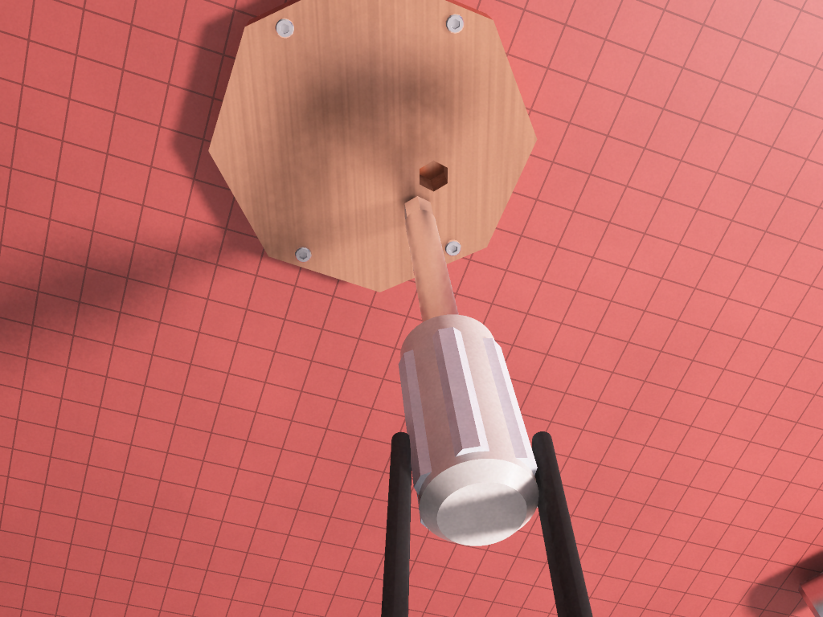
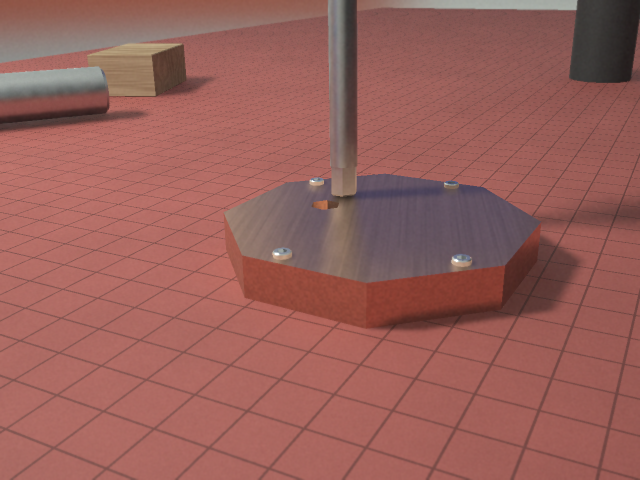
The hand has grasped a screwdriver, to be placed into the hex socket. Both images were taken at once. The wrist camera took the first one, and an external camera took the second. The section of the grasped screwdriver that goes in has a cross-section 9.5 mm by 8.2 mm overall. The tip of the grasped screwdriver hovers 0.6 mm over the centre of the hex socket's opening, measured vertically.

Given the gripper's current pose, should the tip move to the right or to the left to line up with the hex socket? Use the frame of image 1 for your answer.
right

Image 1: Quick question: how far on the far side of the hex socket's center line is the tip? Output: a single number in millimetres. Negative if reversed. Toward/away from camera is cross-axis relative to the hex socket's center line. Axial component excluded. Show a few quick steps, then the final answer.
Image 1: tip at (417, 208), hex socket at (433, 176)
Image 2: tip at (344, 194), hex socket at (325, 204)
Let g be the gap along the axis, d the offset away from image 1's camera, and s the offset to the right in image 1
s ≈ -7.5 mm
In image 1 it looks 8.3 mm out along the axis: 0.33 g + 0.94 d + 0.04 s = 8.3
In image 2 it looks 3.6 mm out along the axis: 0.95 g + 0.31 d - 0.03 s = 3.6
Solving: g = 0.6 mm, d = 8.9 mm
Answer: 8.9

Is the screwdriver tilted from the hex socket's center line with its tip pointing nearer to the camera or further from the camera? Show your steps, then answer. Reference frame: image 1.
If it were straight, the screwdriver would be seen about 21° from end-on
It's seen about 27° from end-on
Its tail end leans 27 - 21 = 6° further from the camera, so its tip points nearer to the camera
Answer: nearer

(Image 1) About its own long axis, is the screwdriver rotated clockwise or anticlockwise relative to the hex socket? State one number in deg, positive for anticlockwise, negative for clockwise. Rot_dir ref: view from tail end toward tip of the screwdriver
0

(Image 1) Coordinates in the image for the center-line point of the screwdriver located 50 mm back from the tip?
(435, 292)

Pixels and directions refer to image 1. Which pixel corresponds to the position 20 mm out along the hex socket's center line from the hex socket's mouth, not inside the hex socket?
(440, 197)

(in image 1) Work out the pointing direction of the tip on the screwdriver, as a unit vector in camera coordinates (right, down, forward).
[-0.09, -0.55, 0.83]

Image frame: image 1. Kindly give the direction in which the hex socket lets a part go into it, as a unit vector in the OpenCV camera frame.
[-0.07, -0.46, 0.89]

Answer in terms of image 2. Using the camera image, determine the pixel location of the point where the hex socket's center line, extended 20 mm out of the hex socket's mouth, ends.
(324, 146)

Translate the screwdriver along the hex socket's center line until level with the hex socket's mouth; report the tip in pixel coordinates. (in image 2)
(344, 195)

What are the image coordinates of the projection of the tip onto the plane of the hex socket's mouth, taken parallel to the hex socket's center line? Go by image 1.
(417, 208)

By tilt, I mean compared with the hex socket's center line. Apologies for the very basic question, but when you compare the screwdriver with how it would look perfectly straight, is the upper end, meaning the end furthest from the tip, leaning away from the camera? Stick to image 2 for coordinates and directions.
Yes

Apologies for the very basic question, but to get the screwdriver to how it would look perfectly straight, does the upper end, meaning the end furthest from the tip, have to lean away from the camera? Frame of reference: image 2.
No

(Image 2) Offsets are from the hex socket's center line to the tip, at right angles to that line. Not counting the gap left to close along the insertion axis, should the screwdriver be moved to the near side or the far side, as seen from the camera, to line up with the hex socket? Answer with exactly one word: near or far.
near

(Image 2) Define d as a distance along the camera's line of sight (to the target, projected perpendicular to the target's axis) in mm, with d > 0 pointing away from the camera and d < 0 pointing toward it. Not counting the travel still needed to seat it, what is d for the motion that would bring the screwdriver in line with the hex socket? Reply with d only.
-9.7
